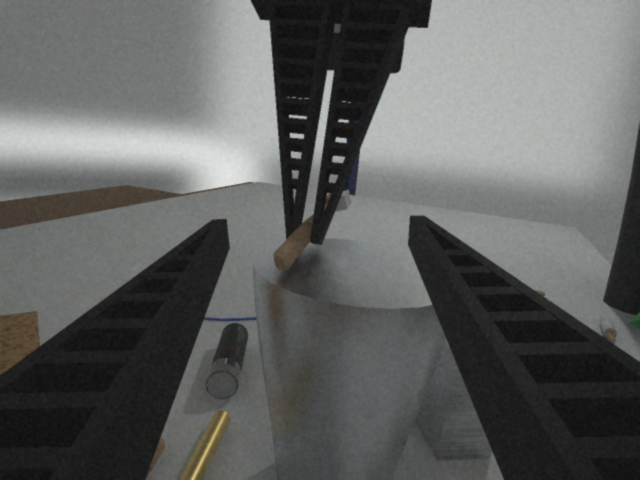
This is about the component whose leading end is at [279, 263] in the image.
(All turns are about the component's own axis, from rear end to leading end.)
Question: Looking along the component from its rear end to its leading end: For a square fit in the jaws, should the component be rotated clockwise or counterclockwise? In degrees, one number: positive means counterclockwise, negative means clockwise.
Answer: 18
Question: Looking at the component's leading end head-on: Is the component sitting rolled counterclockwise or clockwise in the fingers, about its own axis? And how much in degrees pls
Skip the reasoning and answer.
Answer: counterclockwise, 18°
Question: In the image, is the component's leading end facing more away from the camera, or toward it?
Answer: toward
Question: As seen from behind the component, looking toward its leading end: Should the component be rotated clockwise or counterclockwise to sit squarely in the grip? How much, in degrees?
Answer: counterclockwise, 18°
